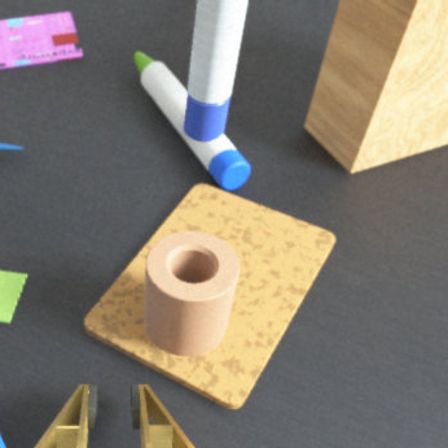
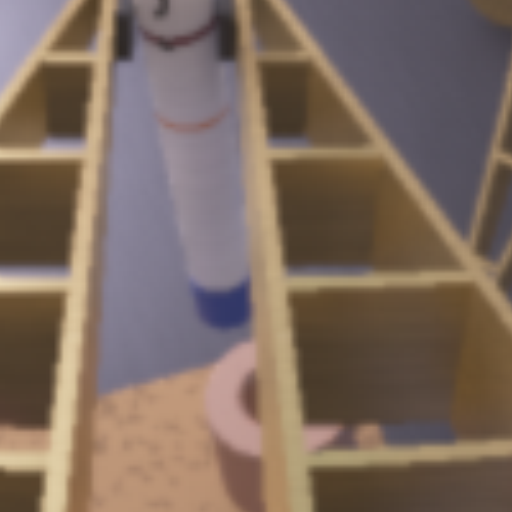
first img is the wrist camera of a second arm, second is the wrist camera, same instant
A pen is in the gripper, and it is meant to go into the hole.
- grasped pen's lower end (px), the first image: [203, 131]
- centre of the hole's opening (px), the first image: [192, 263]
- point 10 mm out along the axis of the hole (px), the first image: [195, 241]
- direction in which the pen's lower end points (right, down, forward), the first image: [0.02, 0.58, 0.81]
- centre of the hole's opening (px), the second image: [279, 395]
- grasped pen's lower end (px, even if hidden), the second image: [227, 307]
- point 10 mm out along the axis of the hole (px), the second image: [275, 369]
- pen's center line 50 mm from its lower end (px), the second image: [192, 107]
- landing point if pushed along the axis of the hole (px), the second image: [249, 425]
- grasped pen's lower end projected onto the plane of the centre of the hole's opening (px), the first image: [189, 243]
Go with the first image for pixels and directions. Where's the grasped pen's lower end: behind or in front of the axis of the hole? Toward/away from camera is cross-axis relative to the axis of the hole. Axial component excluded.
behind
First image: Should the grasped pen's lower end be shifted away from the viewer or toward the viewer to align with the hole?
toward
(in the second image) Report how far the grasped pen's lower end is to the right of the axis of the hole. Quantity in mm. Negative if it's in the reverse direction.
-6.7
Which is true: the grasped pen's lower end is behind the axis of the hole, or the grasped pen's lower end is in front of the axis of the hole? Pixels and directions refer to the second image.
in front
